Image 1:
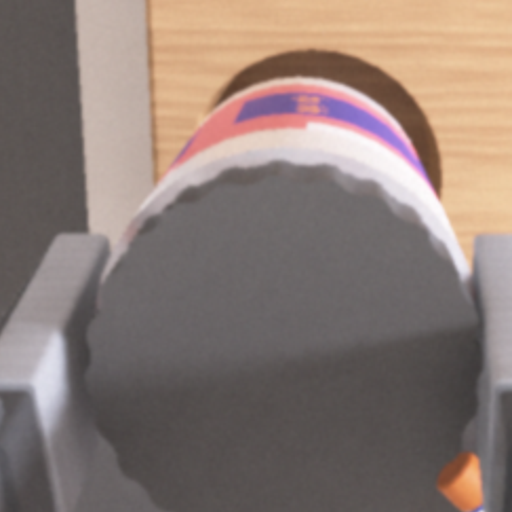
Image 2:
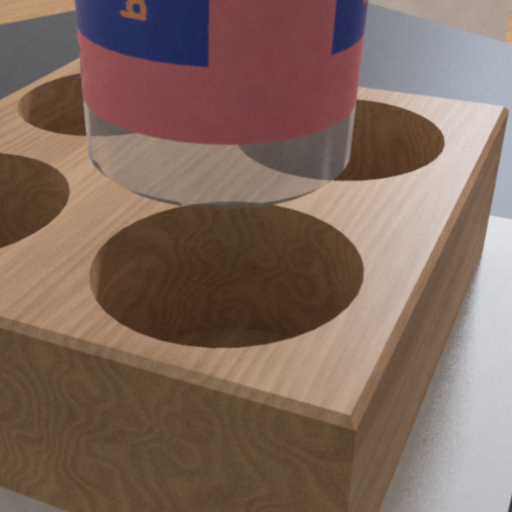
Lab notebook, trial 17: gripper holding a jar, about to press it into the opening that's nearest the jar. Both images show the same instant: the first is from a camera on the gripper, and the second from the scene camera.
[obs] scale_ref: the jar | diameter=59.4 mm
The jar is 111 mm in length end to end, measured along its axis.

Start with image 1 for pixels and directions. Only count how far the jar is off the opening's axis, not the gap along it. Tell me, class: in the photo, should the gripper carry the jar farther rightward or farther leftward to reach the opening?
It should carry it farther rightward.
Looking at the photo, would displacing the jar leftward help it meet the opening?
No
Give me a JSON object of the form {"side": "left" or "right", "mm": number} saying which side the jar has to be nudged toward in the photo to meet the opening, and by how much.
{"side": "right", "mm": 2.4}
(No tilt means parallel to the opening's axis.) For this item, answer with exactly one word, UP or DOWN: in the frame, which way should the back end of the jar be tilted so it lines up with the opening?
UP
